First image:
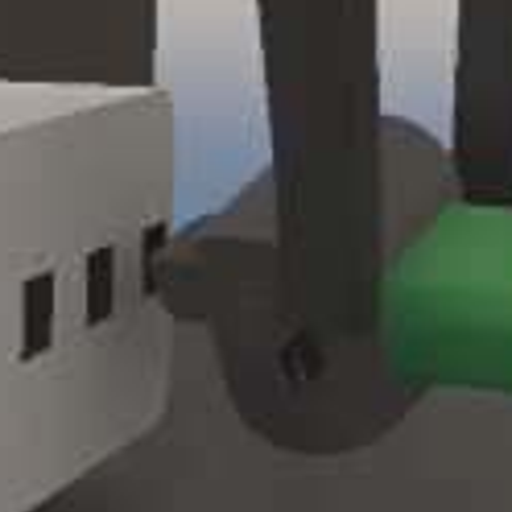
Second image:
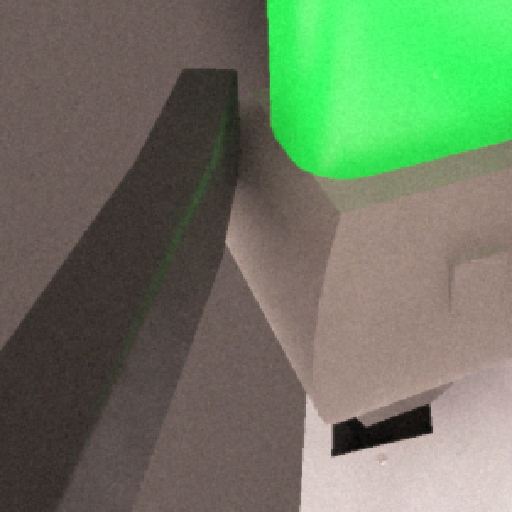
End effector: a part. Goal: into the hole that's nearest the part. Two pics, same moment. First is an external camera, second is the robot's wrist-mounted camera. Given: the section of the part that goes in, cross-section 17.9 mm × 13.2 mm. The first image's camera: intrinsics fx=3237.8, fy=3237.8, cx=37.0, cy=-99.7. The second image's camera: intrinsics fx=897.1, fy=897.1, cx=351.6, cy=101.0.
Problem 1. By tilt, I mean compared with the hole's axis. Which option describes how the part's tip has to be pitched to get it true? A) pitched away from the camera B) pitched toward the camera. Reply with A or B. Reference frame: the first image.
B
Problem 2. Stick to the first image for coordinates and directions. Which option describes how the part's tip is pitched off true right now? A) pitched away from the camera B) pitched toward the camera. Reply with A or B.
A
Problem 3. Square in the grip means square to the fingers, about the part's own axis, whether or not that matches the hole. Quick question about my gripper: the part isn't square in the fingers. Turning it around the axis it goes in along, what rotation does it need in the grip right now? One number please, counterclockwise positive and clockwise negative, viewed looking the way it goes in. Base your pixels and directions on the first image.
-25°
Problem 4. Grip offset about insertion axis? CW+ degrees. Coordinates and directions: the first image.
-25°
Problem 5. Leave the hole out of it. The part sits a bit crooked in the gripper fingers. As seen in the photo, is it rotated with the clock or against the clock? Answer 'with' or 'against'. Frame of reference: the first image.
against
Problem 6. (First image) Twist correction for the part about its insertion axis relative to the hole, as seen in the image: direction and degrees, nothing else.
clockwise 25°
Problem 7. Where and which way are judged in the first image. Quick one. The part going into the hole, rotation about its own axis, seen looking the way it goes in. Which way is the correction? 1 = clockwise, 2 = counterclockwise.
1
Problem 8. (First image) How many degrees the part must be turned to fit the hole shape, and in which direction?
25° clockwise
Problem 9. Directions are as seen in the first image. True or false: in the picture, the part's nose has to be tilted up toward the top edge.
False
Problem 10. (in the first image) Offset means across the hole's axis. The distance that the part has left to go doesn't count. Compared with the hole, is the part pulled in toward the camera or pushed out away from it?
Pulled in
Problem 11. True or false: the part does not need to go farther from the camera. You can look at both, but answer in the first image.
False
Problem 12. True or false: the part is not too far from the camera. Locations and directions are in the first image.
True
